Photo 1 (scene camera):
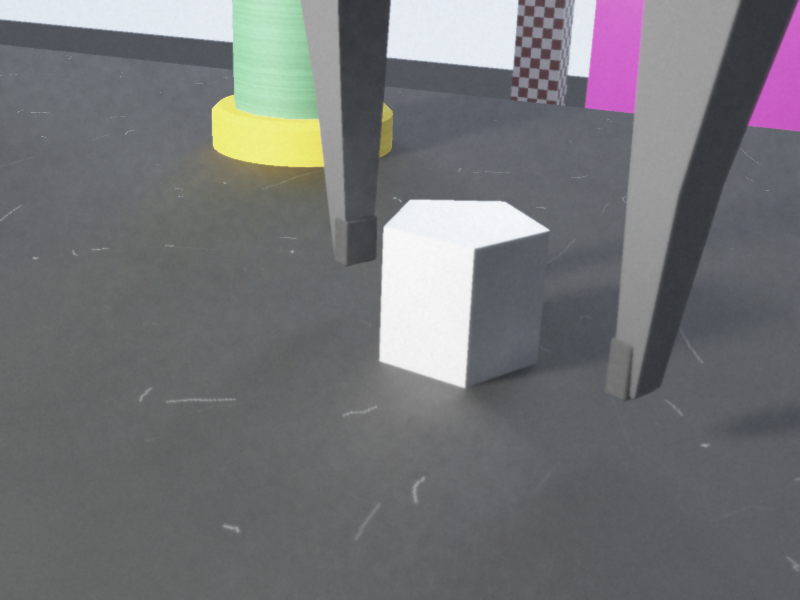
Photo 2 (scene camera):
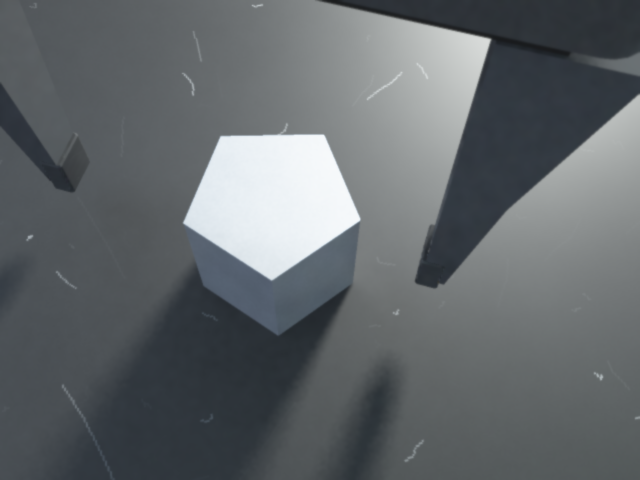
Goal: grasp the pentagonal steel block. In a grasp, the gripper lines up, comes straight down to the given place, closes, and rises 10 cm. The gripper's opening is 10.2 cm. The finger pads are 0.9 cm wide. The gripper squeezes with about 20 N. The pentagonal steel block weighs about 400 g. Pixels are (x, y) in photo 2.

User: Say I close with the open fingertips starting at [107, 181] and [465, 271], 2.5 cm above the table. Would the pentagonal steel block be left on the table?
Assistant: No.
